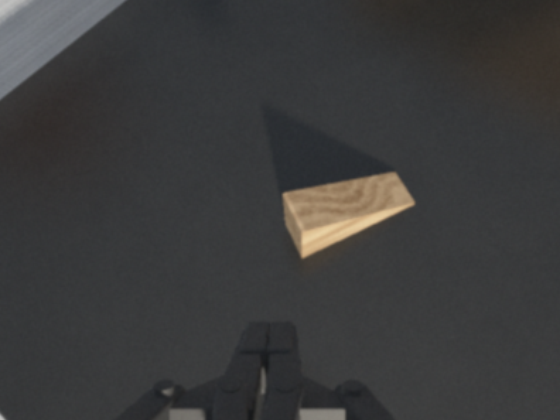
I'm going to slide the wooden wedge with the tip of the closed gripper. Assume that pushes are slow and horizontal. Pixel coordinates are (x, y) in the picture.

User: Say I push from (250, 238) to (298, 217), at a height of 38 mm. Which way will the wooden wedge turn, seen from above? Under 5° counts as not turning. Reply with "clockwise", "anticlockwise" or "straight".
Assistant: straight
